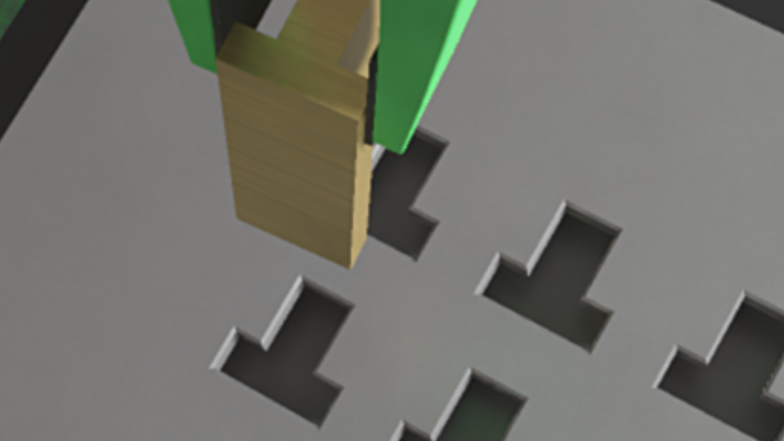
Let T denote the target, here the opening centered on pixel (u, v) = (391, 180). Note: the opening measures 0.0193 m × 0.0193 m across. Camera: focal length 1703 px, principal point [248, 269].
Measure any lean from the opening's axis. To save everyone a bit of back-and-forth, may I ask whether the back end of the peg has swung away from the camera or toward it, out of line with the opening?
Away
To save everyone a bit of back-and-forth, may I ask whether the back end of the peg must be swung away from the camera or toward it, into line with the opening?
Toward
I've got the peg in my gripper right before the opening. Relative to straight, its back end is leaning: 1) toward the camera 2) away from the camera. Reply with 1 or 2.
2
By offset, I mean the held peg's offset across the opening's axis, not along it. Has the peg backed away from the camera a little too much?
No
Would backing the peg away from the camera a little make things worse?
No
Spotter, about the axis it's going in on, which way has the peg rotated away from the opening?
Counterclockwise
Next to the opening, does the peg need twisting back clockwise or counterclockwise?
clockwise
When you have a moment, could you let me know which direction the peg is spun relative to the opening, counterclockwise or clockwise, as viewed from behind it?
Counterclockwise
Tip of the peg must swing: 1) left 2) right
2
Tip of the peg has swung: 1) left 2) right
1
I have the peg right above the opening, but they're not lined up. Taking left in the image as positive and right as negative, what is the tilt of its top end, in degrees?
-7°
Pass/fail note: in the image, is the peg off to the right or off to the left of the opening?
Off to the left
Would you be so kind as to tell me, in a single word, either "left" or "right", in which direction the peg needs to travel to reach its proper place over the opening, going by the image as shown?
right
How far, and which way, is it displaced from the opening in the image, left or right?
10.7 mm left
